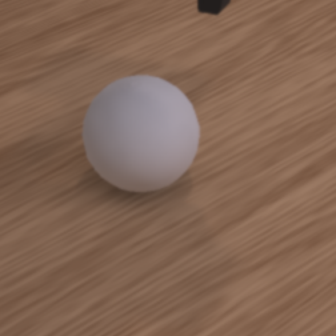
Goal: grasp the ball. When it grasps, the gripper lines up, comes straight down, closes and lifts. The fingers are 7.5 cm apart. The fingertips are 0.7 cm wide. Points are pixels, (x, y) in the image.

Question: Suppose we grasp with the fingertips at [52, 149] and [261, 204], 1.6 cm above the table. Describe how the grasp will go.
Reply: A finger catches its edge, and pushes it aside.
